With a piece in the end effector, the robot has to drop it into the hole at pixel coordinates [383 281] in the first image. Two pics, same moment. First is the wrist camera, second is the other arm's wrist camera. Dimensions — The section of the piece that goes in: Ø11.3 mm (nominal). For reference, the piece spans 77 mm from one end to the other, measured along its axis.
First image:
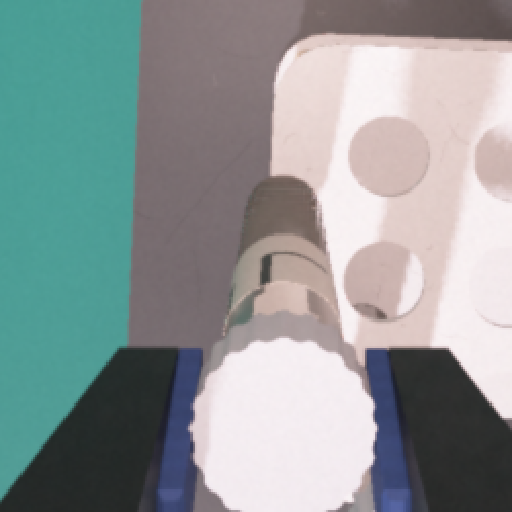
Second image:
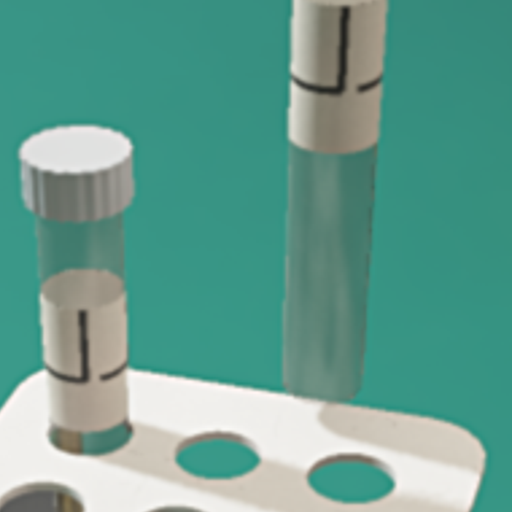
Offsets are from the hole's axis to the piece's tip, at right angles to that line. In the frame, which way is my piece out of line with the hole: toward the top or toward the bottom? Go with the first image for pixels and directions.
top

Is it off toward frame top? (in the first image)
Yes

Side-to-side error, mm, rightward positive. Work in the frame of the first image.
-15.1 mm

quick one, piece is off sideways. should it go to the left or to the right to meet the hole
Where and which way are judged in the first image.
to the right

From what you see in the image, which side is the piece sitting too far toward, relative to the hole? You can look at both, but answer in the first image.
The left
